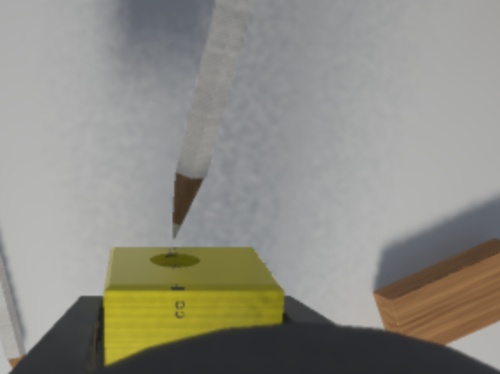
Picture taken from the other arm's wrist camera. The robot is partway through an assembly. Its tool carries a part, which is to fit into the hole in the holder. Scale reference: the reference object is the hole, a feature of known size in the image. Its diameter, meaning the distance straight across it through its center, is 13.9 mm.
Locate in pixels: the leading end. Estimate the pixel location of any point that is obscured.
[173, 238]

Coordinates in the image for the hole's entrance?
[174, 260]

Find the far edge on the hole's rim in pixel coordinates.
[174, 253]

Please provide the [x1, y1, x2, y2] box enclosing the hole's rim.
[150, 253, 199, 267]

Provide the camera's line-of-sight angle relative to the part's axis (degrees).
67.6

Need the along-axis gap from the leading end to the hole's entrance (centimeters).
0.43

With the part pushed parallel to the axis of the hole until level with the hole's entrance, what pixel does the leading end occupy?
[172, 252]

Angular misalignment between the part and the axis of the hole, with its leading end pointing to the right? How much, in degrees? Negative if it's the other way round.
-12.2

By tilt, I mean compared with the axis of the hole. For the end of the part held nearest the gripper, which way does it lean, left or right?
right

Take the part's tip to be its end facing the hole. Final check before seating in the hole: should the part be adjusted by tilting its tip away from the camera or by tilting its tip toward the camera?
It should be adjusted by tilting its tip 8.5° toward the camera.

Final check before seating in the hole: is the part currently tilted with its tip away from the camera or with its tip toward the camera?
It is tilted with its tip 8.5° away from the camera.

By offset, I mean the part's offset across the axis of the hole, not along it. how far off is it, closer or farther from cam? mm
farther, 7.3 mm

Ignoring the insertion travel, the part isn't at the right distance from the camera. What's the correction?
Bring it closer to the camera.
